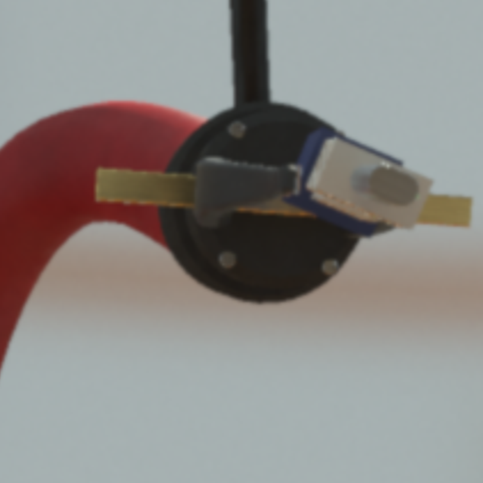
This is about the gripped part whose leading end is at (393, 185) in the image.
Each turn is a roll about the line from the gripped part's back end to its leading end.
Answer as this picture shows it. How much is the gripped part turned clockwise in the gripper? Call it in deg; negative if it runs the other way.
18.6
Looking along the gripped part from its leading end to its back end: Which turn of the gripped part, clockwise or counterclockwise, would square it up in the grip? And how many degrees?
Counterclockwise, 18.6 degrees
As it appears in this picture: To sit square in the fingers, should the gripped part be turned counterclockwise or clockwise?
Counterclockwise
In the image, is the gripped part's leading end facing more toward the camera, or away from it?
Toward
